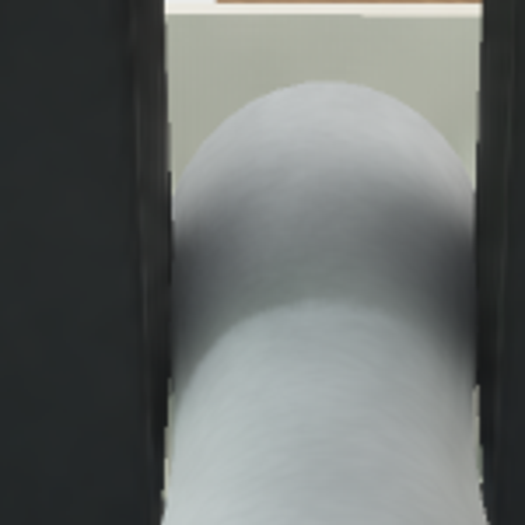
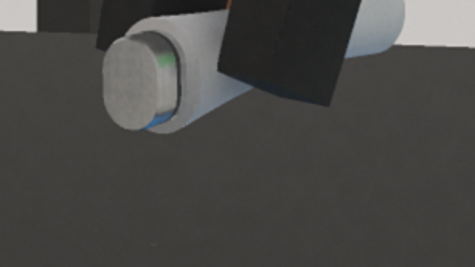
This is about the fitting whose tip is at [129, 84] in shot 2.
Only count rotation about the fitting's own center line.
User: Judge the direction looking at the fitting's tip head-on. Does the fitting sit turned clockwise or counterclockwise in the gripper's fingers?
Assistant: Counterclockwise

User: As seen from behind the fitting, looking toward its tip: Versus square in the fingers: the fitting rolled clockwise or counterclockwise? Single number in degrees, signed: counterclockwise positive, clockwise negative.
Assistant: -4
